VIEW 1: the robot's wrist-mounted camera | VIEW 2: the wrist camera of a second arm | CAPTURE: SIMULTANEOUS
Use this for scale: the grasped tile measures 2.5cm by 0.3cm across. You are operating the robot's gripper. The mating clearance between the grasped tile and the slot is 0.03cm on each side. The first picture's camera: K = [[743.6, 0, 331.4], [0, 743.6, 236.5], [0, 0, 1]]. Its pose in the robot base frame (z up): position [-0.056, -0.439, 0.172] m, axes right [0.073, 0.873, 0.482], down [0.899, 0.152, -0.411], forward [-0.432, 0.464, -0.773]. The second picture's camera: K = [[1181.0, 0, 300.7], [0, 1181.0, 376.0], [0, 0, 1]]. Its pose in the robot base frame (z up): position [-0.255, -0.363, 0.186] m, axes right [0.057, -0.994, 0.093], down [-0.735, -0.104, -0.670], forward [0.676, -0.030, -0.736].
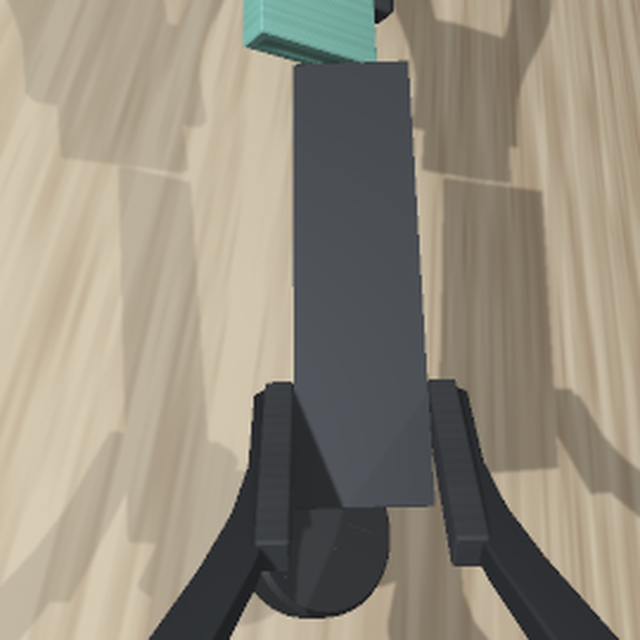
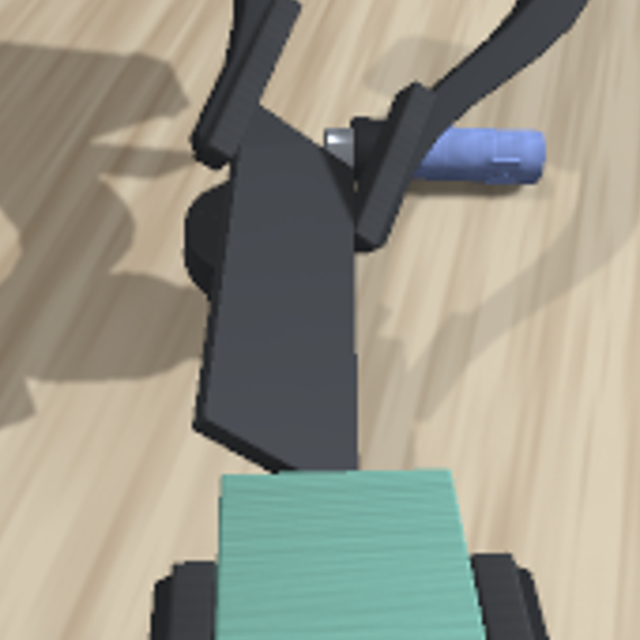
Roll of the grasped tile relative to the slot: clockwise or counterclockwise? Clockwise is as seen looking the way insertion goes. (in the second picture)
Counterclockwise

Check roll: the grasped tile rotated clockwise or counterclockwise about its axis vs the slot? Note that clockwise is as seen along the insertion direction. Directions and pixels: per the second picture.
Counterclockwise

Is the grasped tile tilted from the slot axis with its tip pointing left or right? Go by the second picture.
Left

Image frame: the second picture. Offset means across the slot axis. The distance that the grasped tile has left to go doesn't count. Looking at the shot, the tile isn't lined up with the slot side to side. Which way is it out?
Left

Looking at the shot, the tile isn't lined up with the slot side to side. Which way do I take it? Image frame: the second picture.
Right

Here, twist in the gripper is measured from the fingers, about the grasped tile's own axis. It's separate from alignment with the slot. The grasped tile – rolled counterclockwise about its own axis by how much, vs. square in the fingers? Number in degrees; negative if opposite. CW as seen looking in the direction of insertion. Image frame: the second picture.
+2

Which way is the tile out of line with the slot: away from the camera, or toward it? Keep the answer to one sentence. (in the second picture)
It is out of line toward the camera.

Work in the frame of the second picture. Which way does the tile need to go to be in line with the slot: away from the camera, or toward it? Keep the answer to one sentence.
It needs to go away from the camera.

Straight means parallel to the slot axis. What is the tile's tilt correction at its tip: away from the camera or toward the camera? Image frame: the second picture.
The tip needs 3° toward the camera.
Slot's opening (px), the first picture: [312, 57]
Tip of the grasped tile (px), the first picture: [350, 65]
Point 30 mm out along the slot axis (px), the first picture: [317, 190]
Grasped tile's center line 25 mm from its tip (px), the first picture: [353, 172]
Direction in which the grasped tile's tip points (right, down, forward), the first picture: [-0.02, -0.95, 0.31]
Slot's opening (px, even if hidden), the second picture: [335, 492]
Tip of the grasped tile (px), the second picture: [277, 467]
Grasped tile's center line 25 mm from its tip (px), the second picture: [284, 349]
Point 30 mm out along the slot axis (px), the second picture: [324, 359]
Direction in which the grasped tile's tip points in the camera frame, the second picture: [-0.02, 0.63, -0.77]
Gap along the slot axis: 1.5 mm
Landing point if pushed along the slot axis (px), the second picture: [277, 475]
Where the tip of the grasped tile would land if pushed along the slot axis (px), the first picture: [349, 59]
